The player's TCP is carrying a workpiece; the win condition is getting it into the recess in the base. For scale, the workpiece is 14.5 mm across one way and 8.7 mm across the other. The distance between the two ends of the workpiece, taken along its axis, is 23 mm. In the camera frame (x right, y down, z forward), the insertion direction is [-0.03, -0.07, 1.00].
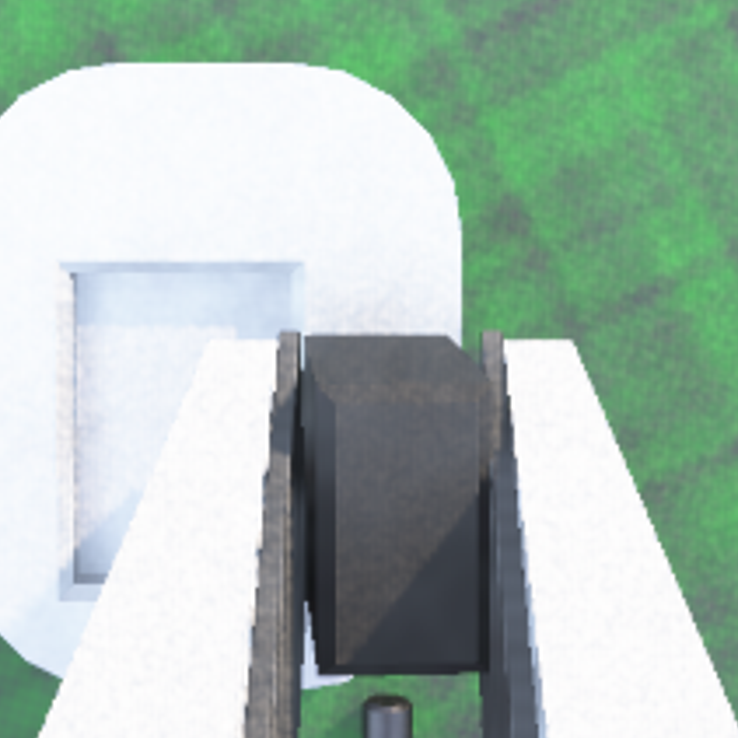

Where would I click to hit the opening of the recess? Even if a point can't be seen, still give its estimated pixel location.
(181, 431)

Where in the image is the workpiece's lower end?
(374, 452)

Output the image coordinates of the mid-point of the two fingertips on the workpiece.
(390, 459)

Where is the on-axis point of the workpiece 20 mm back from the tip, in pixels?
(402, 522)

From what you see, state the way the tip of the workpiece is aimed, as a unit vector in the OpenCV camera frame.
[-0.08, -0.08, 0.99]

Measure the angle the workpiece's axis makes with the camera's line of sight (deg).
11°

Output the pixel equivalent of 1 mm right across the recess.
16.1

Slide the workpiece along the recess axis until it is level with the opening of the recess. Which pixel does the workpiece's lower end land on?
(372, 441)

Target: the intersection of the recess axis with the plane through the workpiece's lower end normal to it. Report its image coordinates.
(177, 441)

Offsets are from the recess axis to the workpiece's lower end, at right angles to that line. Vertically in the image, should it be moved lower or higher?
Higher

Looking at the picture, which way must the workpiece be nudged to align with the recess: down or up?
Up

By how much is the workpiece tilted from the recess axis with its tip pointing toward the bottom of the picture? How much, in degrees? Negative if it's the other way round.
0

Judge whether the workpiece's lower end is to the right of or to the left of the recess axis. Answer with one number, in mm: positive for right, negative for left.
+12

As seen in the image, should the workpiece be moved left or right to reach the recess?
Left

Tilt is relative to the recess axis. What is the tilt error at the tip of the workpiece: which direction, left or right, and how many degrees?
Left, 3°
